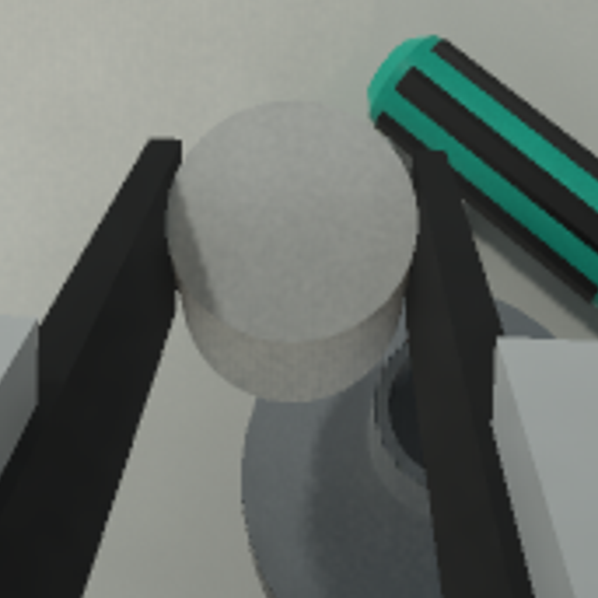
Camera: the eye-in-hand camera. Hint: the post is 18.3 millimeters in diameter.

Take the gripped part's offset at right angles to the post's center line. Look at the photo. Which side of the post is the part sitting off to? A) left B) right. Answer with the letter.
A

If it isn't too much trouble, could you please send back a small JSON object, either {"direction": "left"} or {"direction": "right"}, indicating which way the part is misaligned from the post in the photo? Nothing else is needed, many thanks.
{"direction": "left"}

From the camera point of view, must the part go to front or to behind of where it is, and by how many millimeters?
To front, 6.5 mm
